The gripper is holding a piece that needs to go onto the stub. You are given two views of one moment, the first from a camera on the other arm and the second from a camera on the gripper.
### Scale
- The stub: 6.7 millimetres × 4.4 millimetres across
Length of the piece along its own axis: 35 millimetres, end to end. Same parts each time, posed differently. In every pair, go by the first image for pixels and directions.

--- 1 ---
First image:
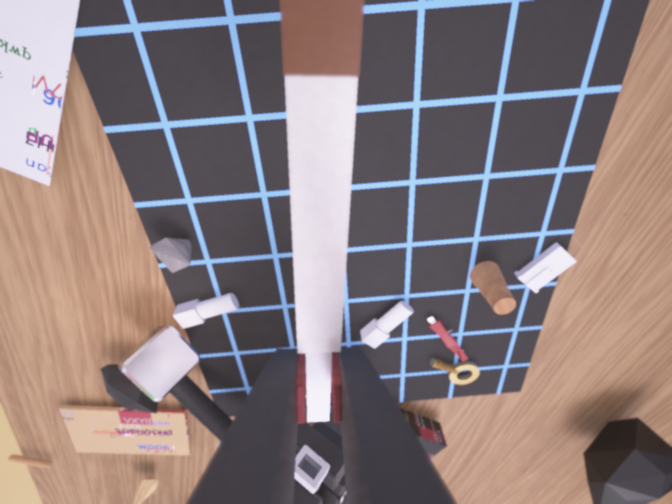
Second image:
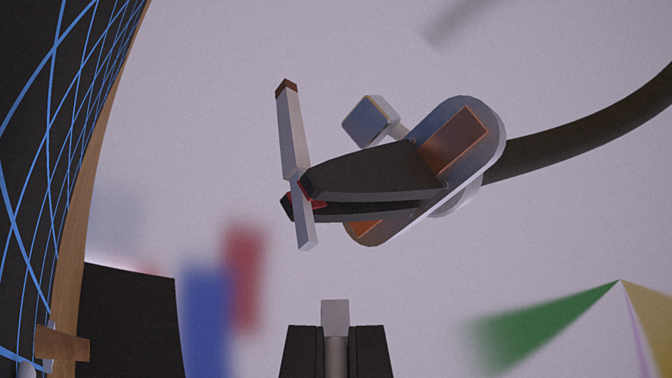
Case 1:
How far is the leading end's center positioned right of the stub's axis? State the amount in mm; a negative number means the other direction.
-2.9
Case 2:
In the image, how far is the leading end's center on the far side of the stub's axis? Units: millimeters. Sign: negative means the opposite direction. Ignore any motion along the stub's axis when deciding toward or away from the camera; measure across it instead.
-4.8
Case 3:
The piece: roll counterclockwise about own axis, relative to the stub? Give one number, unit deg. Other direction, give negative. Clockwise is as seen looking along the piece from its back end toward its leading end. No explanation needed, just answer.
39
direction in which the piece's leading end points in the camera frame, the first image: [0.09, -0.61, -0.79]
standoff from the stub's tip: 25.2 mm

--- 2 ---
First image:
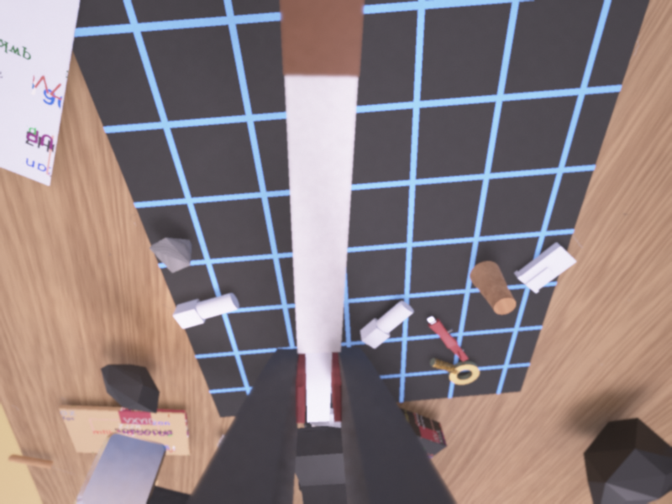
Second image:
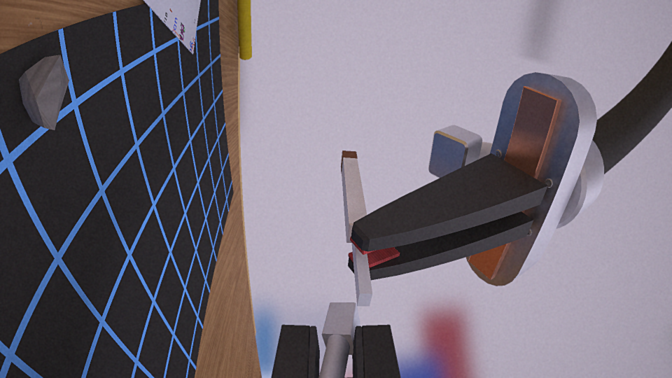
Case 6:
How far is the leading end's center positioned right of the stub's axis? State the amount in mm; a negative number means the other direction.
3.7
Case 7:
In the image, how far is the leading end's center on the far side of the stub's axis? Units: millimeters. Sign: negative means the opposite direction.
6.5
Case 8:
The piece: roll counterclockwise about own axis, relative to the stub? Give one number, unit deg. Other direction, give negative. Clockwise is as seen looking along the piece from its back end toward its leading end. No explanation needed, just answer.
14
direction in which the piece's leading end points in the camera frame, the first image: [0.07, -0.66, -0.75]
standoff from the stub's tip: 2.6 mm
